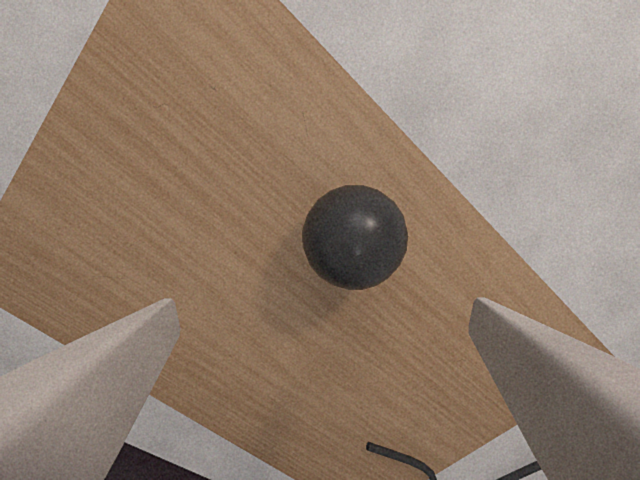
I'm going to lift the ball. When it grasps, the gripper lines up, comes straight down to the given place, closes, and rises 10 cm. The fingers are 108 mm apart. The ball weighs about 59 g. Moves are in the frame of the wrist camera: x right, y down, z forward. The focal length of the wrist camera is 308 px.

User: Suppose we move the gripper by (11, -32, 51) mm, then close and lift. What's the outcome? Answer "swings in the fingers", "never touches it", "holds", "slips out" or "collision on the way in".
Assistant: holds

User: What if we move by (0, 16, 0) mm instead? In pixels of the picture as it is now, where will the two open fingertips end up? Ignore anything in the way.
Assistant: (177, 359) and (470, 359)

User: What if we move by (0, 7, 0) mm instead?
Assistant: (177, 333) and (470, 333)
